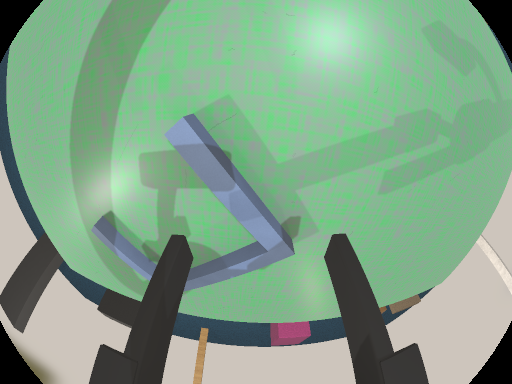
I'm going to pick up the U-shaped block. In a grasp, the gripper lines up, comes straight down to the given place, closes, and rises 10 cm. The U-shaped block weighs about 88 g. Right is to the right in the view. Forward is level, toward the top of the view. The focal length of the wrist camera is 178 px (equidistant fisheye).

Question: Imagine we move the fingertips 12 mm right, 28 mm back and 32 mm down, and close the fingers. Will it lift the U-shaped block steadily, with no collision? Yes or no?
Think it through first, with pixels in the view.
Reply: Open fingertips: [223, 242] and [321, 240]
Their height above the table: 8 mm
Way in: clear.
The fingers overlap it by 9 mm from their tips.
Width at the pads: 33 mm
Once gripped, the pads press on it about 20° from head-on.
Weight: about 88 g
Center of mass: [187, 252], 79 mm horizontally from the middle of where it's gripped
The pads can hold that.
Answer: Yes

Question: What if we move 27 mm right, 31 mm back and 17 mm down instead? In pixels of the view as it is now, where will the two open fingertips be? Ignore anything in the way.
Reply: [240, 259] and [342, 254]

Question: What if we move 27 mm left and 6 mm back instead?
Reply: [154, 249] and [280, 255]
